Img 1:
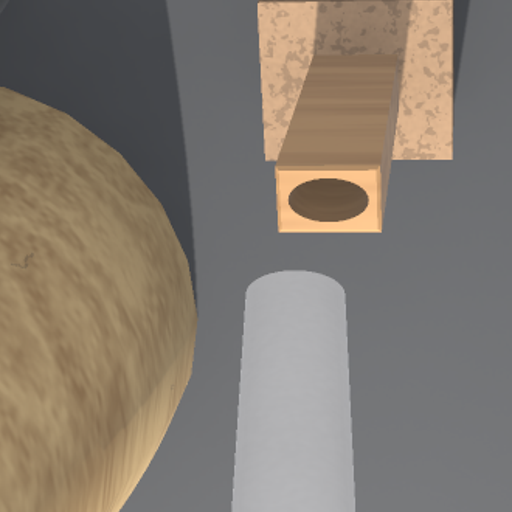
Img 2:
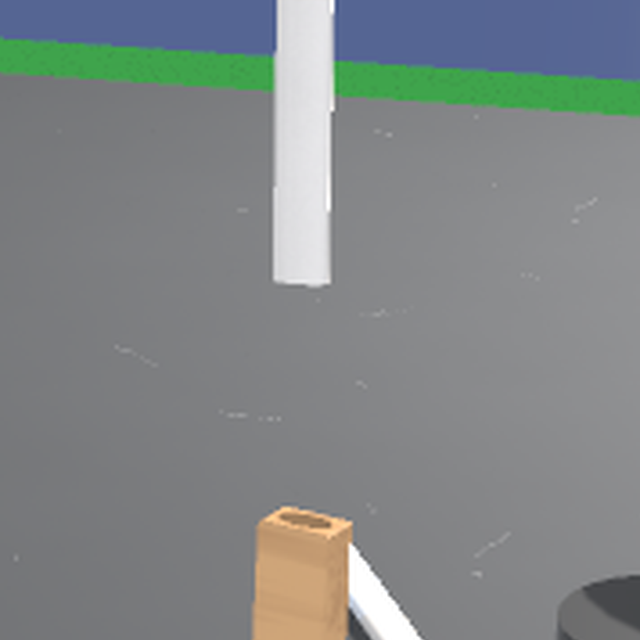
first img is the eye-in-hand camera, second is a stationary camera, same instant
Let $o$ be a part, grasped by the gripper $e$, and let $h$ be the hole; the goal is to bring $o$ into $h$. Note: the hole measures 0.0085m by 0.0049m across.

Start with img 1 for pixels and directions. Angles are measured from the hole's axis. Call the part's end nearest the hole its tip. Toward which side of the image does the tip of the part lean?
Left
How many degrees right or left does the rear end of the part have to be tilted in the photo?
6.5° left.
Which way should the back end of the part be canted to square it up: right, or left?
It should be canted left.
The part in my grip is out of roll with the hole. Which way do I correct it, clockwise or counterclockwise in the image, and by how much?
Counterclockwise, by 3.1°.
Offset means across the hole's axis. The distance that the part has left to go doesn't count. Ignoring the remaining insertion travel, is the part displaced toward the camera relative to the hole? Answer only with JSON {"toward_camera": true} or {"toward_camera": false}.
{"toward_camera": true}
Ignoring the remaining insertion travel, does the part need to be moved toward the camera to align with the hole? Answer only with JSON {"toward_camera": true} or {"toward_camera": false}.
{"toward_camera": false}
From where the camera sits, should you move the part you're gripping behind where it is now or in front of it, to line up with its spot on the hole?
Behind
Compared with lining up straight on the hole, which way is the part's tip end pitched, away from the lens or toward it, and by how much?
Toward the lens, 3.9°
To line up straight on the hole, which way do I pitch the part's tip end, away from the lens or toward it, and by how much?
Away from the lens, 3.9°
